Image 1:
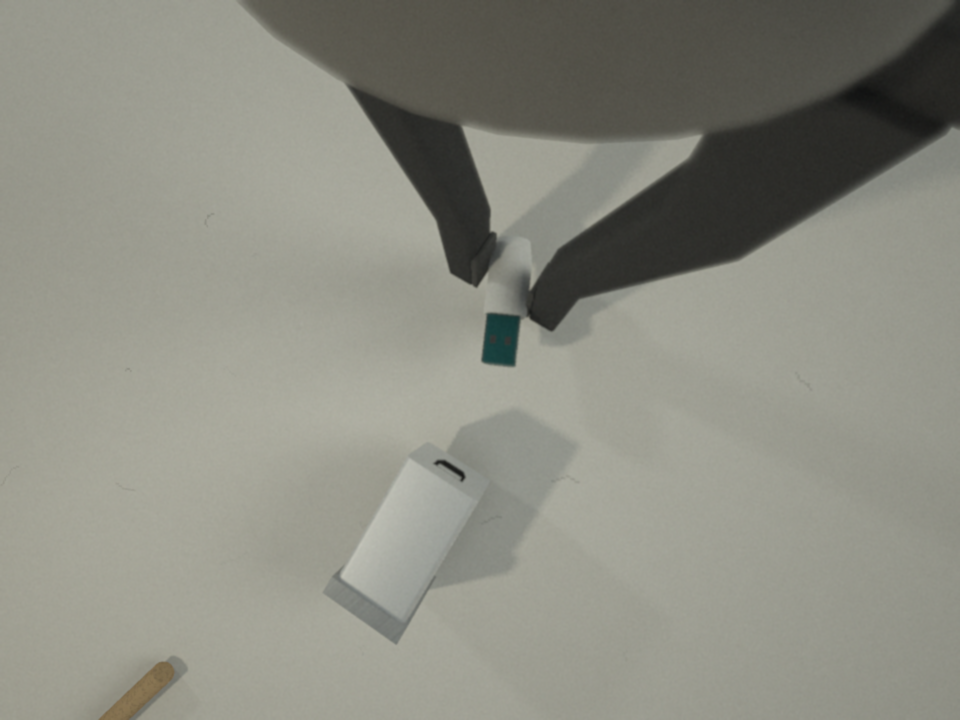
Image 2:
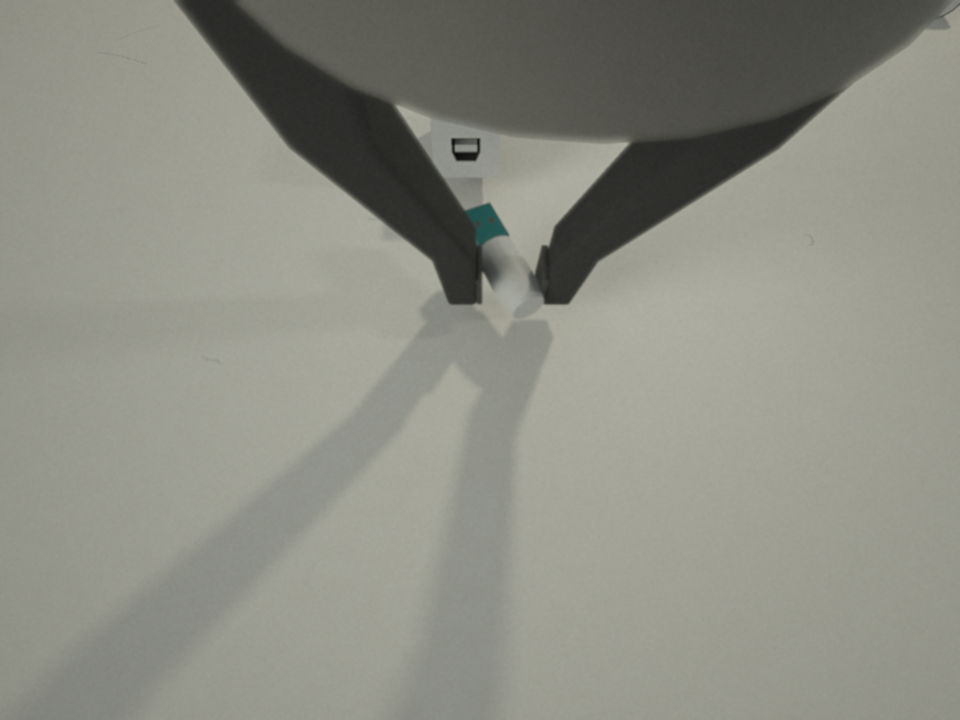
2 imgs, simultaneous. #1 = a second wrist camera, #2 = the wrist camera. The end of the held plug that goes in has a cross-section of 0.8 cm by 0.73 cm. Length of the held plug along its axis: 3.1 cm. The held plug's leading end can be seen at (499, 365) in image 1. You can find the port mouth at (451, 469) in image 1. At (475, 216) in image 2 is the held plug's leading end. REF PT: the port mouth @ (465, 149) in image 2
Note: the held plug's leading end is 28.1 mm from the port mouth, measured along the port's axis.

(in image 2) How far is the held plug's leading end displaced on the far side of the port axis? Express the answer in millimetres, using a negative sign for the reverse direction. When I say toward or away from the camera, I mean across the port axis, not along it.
0.1

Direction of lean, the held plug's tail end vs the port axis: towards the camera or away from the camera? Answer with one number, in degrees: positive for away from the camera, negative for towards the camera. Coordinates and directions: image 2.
7

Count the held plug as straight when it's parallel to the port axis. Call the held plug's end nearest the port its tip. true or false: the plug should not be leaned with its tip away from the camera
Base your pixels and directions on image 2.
false

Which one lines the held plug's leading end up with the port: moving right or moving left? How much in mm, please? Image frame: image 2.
2.8 mm left
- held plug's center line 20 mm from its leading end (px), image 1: (508, 283)
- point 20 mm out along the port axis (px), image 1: (491, 400)
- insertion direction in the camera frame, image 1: [-0.50, 0.86, 0.11]
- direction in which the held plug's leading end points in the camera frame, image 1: [-0.12, 0.99, -0.08]
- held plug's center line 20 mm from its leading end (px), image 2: (508, 274)
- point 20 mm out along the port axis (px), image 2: (464, 195)
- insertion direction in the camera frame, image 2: [0.00, -0.83, 0.55]
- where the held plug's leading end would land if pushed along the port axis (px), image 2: (475, 150)
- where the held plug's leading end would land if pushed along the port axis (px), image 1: (441, 462)
